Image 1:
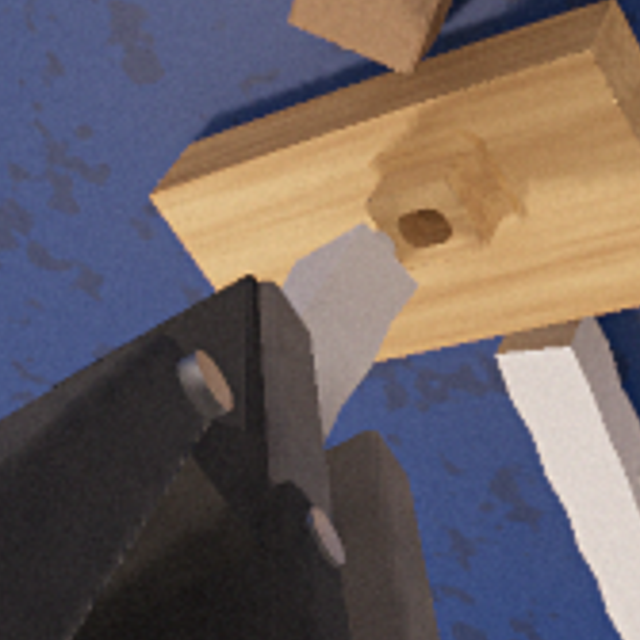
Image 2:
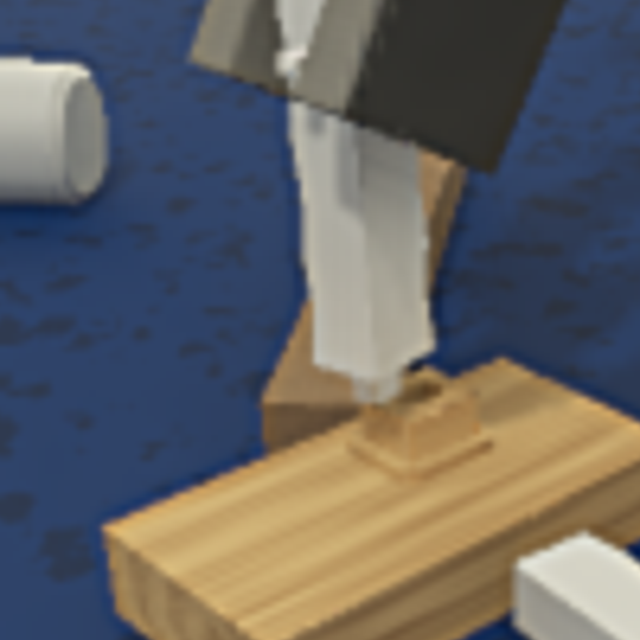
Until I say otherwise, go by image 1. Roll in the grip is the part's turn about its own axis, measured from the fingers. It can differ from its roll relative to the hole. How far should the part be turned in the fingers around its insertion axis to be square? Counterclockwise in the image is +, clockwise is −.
-12°
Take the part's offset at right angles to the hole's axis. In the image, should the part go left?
No
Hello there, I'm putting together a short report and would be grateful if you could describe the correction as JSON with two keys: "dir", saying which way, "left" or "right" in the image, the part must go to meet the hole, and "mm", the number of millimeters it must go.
{"dir": "right", "mm": 4}
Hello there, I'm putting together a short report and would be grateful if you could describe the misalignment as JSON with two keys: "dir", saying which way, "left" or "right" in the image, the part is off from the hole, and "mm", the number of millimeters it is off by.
{"dir": "left", "mm": 4}
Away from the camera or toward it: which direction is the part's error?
Away from the camera.
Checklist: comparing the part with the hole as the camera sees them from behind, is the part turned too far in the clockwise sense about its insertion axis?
No
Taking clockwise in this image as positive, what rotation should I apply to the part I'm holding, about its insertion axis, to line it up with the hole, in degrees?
+12°
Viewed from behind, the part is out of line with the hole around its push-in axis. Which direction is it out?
Counterclockwise
